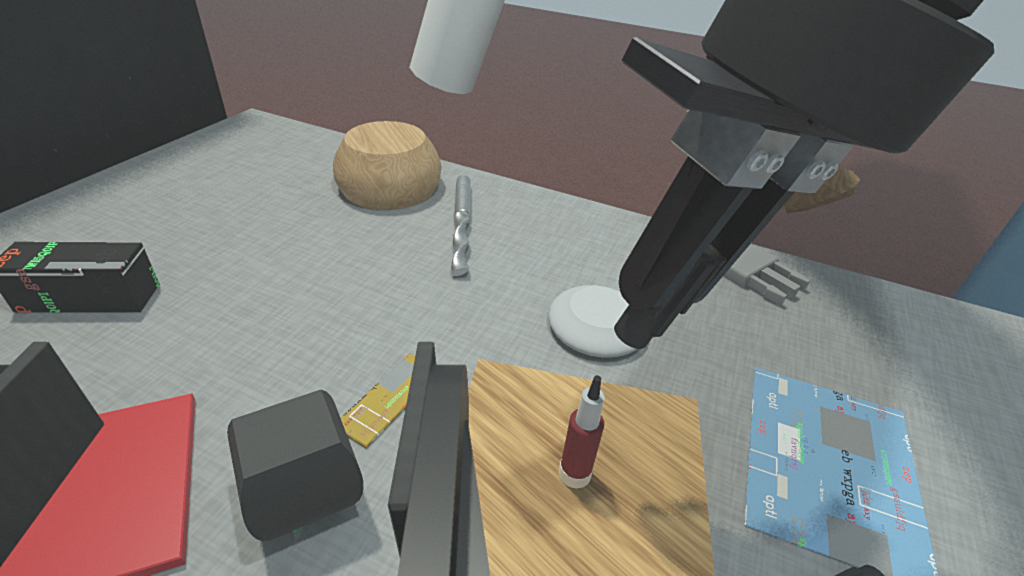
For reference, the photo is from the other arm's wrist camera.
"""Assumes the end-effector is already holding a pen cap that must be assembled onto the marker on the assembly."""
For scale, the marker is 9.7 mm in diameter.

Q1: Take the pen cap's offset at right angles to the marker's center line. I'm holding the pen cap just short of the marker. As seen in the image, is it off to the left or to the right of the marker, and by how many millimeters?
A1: To the right, 8 mm

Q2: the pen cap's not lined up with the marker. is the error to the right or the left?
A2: to the right

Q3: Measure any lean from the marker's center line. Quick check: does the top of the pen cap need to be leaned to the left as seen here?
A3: Yes.

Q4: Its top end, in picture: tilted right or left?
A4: right

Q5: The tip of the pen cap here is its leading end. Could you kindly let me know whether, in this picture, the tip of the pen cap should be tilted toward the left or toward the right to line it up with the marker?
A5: The tip should be tilted toward the right.

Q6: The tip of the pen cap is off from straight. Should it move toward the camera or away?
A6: away

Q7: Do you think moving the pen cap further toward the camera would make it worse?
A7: No

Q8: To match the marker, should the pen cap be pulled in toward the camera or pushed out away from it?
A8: Pulled in
